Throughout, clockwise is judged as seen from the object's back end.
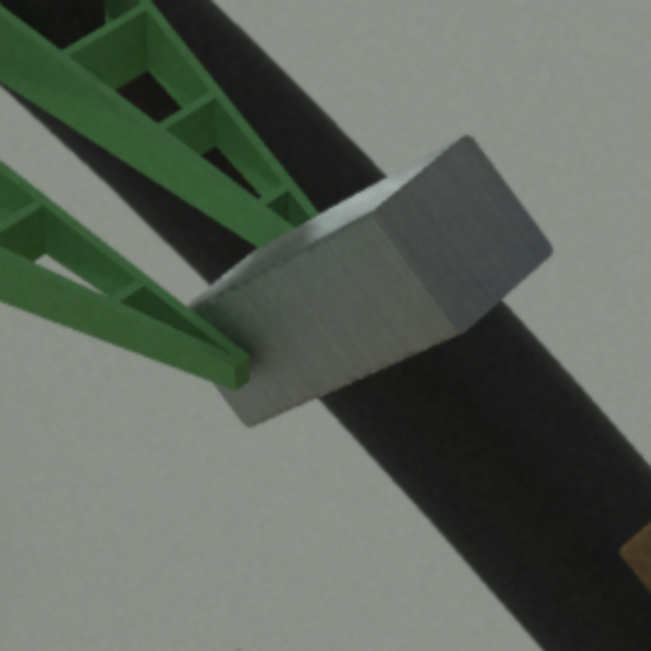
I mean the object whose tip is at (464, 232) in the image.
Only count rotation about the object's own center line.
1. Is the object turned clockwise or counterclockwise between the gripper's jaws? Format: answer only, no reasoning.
clockwise
